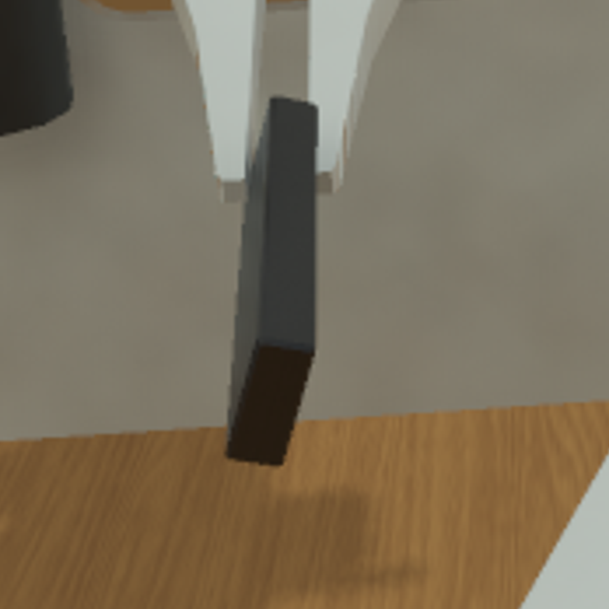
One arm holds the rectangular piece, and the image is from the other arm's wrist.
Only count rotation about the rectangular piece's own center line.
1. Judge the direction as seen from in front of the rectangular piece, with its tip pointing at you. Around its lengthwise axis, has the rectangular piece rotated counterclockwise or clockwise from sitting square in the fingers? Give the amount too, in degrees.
19 degrees clockwise
